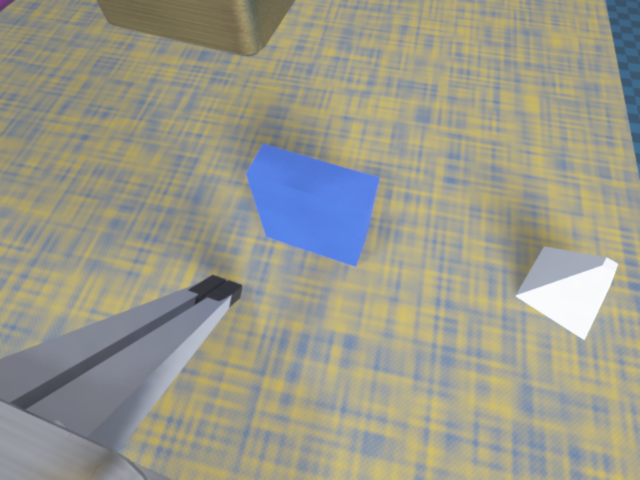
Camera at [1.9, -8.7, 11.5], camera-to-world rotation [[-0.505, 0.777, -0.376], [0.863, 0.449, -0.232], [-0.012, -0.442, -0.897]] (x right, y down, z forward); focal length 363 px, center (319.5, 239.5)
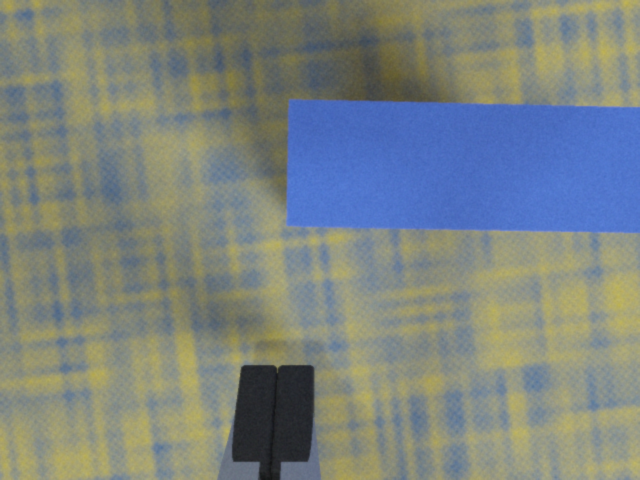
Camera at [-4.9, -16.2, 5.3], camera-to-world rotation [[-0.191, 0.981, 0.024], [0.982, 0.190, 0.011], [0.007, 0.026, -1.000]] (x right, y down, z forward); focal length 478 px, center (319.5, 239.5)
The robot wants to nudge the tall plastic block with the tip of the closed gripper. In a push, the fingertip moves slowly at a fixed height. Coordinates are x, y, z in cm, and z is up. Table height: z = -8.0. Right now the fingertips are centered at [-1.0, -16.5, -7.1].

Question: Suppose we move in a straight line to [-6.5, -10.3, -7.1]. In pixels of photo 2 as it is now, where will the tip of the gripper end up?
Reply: [553, 210]

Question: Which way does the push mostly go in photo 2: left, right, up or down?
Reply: right

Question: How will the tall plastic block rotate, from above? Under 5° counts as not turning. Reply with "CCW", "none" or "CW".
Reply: CCW

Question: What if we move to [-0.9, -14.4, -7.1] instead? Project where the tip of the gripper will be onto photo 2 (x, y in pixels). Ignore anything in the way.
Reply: [357, 389]

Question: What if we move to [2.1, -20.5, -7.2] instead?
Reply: [108, 456]

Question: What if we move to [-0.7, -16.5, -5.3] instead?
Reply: [269, 411]

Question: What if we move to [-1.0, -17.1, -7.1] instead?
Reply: [256, 369]
